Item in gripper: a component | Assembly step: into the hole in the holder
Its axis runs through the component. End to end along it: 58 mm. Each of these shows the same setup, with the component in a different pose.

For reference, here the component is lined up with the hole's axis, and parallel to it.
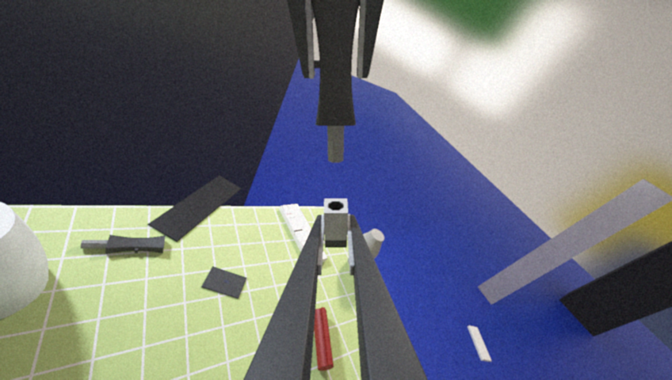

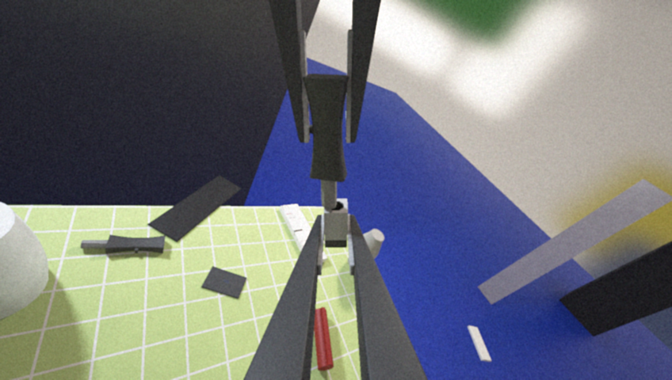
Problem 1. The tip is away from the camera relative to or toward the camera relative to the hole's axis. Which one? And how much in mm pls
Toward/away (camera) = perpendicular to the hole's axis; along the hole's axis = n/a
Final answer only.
toward, 1.0 mm
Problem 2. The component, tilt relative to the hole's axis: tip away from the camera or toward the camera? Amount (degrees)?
0°
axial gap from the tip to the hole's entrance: 1.0 mm

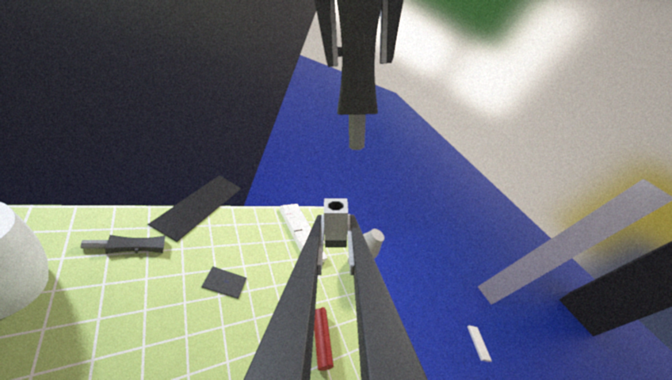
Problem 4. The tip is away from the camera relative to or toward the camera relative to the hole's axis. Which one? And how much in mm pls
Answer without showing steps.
away, 4.1 mm
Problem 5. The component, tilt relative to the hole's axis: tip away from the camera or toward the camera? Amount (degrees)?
away, 8°
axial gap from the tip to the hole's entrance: 29.8 mm

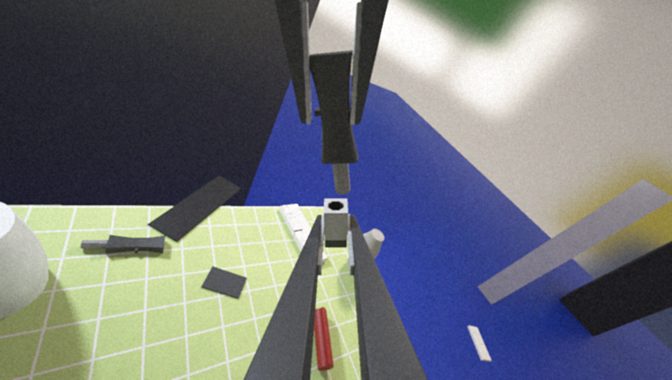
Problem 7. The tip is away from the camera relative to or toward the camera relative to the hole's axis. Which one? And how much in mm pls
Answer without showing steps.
away, 0.5 mm
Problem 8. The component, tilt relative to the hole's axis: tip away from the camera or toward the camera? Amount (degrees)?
toward, 1°
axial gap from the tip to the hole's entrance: 8.4 mm

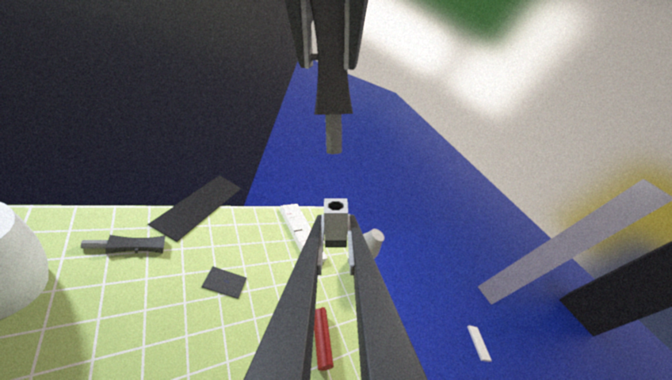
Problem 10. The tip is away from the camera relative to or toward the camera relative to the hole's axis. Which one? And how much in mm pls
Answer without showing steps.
away, 3.2 mm
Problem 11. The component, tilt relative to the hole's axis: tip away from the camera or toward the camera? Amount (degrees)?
toward, 10°
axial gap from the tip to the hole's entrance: 27.1 mm

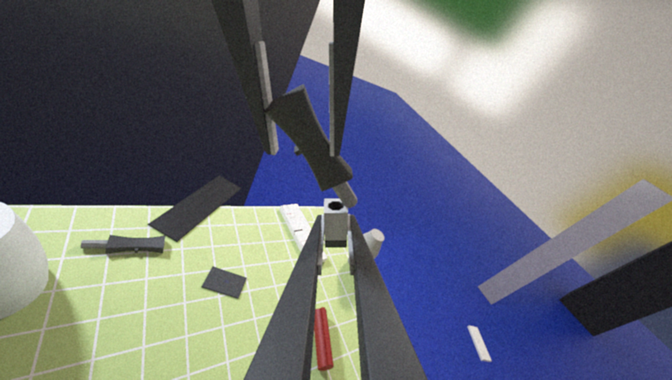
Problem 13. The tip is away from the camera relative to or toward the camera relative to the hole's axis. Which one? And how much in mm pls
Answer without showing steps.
away, 0.3 mm
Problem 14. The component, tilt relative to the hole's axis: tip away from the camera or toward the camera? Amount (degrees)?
away, 11°
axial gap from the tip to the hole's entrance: 1.7 mm

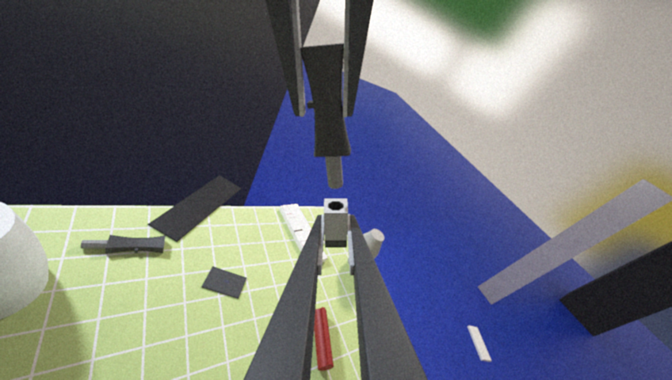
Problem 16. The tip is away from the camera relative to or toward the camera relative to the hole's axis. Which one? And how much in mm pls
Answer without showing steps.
away, 1.7 mm
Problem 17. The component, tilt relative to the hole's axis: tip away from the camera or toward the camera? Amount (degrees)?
toward, 2°
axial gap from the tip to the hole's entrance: 10.7 mm

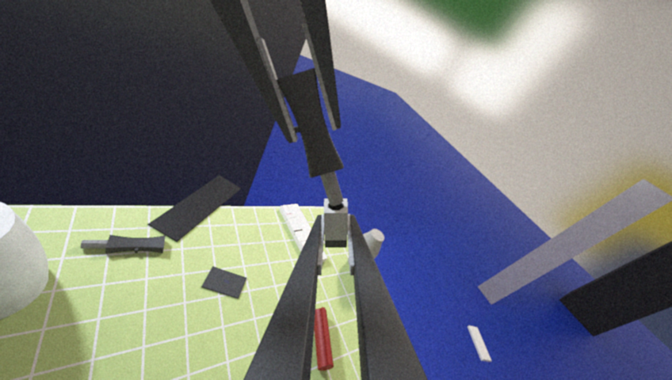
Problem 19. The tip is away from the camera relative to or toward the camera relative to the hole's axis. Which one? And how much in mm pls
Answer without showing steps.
toward, 1.8 mm
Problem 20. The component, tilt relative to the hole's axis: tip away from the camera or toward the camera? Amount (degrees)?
toward, 9°
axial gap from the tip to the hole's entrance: 3.4 mm
